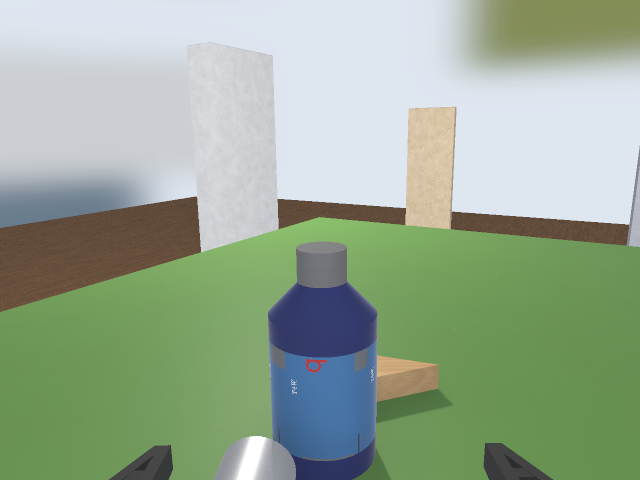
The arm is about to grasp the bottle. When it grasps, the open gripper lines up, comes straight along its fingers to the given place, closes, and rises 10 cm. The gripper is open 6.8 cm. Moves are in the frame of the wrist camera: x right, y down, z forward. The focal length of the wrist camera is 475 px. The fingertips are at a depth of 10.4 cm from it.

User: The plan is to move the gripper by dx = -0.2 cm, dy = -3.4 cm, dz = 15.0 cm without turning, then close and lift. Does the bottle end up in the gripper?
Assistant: No

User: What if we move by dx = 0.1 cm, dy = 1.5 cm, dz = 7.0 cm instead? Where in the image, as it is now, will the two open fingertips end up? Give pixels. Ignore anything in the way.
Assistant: [235, 409] and [420, 408]

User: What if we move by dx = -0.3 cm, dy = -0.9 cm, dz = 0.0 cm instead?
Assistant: [159, 416] and [471, 413]

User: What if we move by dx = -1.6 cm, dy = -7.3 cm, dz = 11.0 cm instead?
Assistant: [213, 184] and [364, 182]

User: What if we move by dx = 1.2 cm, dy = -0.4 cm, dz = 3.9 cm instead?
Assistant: [252, 383] and [479, 381]

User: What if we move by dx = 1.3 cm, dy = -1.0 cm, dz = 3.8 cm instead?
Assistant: [255, 364] and [484, 361]

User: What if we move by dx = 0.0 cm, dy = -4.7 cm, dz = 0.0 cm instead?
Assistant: [172, 242] and [484, 238]

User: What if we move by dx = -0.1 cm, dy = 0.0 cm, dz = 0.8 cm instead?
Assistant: [177, 442] and [468, 440]

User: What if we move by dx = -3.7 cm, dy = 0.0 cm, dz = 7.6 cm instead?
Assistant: [135, 365] and [315, 363]
